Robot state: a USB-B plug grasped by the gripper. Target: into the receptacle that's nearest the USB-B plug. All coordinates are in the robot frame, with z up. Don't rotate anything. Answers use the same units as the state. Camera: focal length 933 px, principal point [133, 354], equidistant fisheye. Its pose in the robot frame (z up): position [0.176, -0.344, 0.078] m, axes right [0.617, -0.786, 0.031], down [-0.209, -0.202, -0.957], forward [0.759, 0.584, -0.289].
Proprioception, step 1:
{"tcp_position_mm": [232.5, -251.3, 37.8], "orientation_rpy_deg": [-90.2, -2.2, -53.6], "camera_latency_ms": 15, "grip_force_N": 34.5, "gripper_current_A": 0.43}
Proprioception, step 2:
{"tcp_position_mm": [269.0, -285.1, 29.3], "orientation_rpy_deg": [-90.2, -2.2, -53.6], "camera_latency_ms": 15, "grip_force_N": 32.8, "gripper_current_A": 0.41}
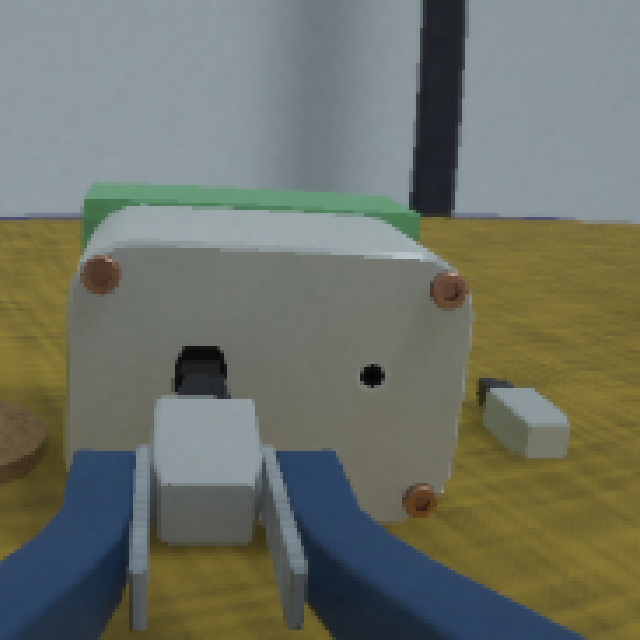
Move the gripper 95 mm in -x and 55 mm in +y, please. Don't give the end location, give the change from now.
[-95.0, 55.0, 0.0]
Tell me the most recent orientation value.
[-90.2, -2.2, -53.6]
